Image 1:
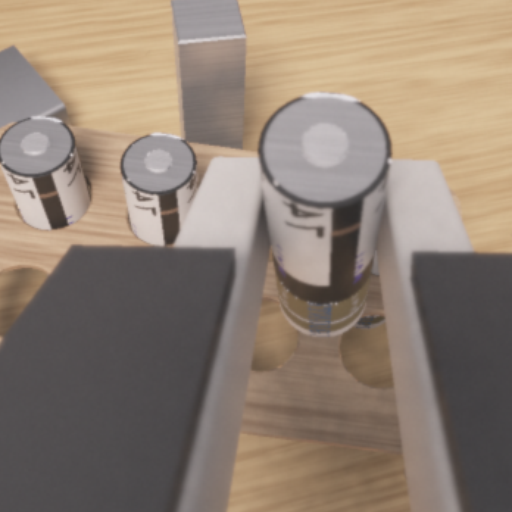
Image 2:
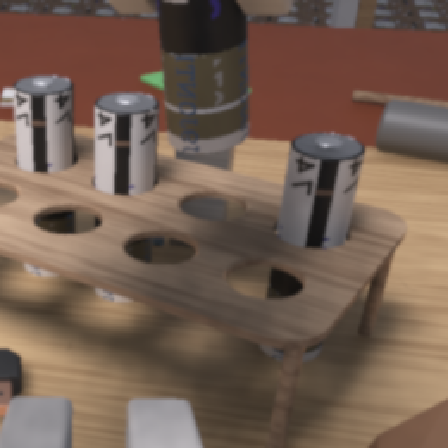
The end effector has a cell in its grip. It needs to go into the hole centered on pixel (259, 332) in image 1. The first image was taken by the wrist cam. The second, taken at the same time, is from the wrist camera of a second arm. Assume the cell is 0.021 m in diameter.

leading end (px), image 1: [322, 294]
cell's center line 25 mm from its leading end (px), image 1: [323, 255]
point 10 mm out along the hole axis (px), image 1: [261, 317]
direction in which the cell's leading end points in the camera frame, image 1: [0.01, 0.47, 0.88]
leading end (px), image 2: [208, 136]
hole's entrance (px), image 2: [160, 245]
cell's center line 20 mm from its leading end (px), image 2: [204, 57]
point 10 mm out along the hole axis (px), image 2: [162, 214]
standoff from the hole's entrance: 37.1 mm
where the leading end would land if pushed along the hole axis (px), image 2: [196, 263]
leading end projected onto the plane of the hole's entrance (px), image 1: [307, 350]
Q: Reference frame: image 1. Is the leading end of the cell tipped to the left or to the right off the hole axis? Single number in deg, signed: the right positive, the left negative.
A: 5
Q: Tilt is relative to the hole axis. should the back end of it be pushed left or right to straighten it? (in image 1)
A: right
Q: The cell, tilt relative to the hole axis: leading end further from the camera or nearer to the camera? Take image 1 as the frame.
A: further
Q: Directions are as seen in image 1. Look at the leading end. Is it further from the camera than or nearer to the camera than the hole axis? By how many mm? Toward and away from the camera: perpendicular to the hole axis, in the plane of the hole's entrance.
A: 2.9 mm nearer
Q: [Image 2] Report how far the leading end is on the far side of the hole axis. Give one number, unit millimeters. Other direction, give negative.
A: -9.6
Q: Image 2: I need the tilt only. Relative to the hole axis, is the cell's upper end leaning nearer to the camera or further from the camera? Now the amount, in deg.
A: 4 degrees nearer
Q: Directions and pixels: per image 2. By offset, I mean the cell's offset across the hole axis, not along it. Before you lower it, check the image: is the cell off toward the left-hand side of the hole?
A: No
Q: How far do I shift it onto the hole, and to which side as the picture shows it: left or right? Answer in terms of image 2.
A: 10.9 mm to the left
